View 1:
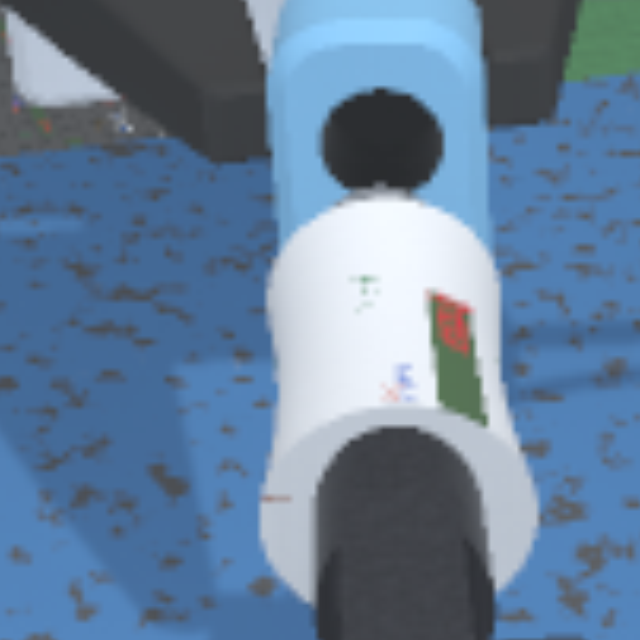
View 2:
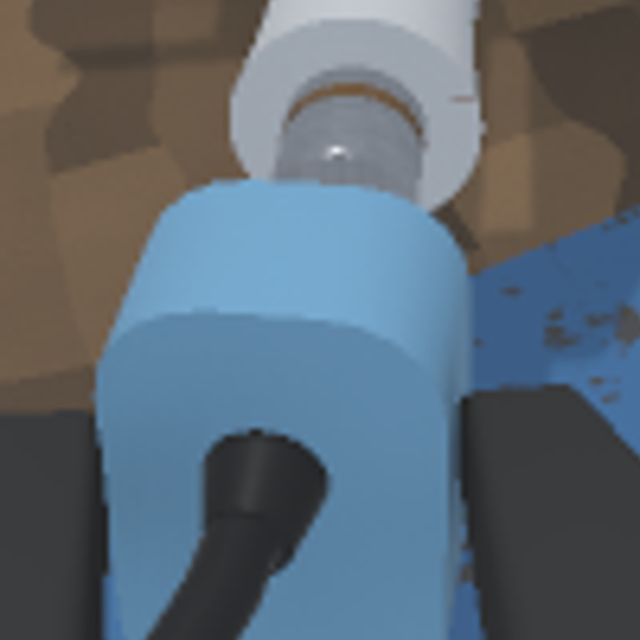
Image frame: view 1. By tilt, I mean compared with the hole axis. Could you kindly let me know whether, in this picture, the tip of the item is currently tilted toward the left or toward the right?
The tip is tilted toward the left.
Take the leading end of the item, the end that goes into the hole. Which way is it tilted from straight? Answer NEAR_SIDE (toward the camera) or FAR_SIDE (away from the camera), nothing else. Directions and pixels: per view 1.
FAR_SIDE
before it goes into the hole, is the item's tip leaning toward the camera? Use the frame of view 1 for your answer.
no
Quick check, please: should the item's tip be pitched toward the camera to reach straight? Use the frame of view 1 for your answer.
Yes
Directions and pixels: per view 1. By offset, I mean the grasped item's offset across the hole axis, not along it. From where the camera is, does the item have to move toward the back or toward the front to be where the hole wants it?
front
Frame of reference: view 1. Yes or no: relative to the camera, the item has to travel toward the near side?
Yes
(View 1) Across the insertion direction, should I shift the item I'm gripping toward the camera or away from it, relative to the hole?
I should shift it toward the camera.
